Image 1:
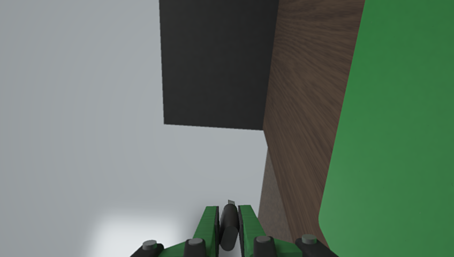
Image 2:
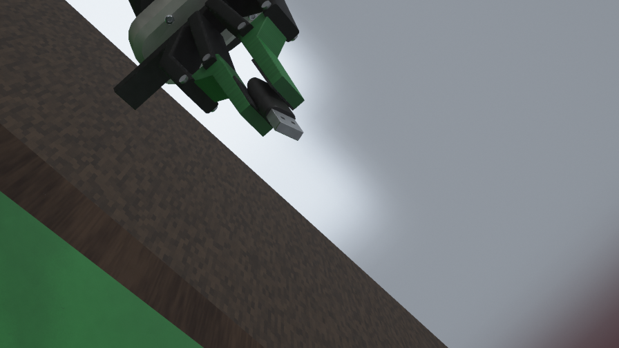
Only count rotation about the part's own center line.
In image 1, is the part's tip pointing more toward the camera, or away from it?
Away

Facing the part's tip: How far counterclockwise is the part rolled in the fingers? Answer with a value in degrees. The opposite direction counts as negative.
+18.5
